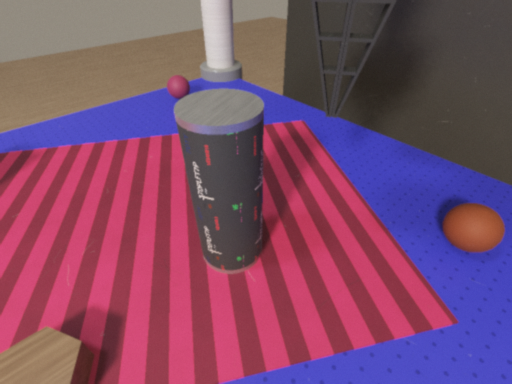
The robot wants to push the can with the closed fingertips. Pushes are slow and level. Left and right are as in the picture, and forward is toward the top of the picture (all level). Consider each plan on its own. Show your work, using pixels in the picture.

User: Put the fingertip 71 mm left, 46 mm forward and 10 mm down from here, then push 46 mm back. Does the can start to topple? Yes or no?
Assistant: Center of mass: (227, 191)
Path: (225, 101) to (219, 129)
The push is 115 mm up, and the edge of the base is 26 mm past the center of mass.
Tipping takes table friction over about 0.2, and most tables have more.
Answer: Yes

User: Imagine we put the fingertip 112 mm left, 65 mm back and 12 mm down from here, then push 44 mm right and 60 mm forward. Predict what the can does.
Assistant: Center of mass: (227, 191)
Path: (122, 198) to (223, 136)
The push is 112 mm up, and the edge of the base is 26 mm past the center of mass.
Tipping takes table friction over about 0.2, and most tables have more.
Answer: It starts to tip over.
